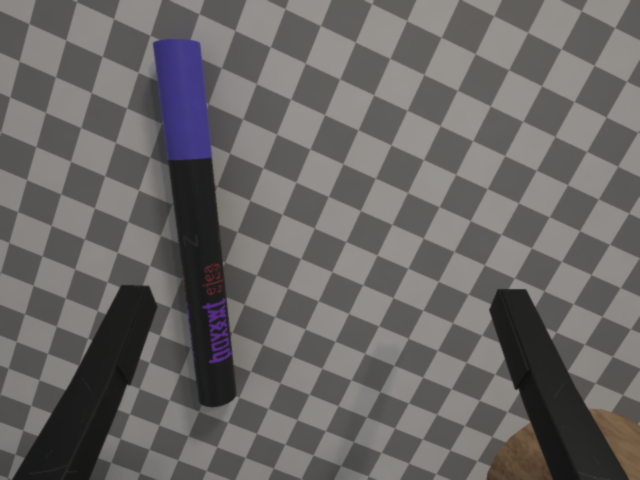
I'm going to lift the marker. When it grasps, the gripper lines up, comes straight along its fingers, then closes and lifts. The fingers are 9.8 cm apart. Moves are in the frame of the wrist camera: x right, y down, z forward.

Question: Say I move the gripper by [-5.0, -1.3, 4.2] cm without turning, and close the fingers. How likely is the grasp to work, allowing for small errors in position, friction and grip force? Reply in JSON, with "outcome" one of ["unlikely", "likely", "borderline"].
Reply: {"outcome": "borderline"}

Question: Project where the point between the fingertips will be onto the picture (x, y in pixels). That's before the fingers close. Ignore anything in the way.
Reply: [191, 249]

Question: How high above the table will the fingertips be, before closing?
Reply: 1.3 cm

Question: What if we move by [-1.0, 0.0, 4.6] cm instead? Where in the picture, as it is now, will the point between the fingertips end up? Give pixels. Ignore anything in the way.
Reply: [296, 282]

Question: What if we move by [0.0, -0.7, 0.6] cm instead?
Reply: [322, 272]

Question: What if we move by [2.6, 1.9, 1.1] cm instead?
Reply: [407, 355]

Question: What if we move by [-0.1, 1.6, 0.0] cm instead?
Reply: [318, 353]

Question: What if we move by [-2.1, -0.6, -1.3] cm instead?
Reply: [242, 280]

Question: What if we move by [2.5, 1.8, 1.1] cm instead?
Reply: [404, 349]
